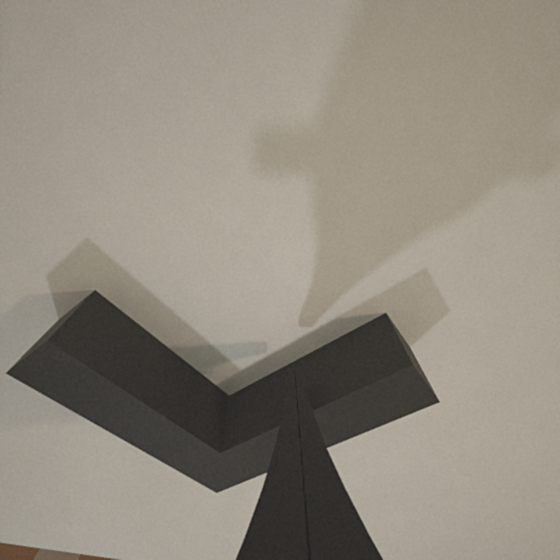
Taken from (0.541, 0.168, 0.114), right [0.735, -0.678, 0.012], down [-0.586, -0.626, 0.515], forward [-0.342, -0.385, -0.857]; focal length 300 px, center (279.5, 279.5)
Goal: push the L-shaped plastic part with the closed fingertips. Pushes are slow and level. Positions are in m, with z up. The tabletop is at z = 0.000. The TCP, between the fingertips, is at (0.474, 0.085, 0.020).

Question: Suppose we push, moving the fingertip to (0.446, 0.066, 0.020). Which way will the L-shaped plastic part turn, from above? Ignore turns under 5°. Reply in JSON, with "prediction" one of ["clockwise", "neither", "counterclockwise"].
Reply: {"prediction": "clockwise"}
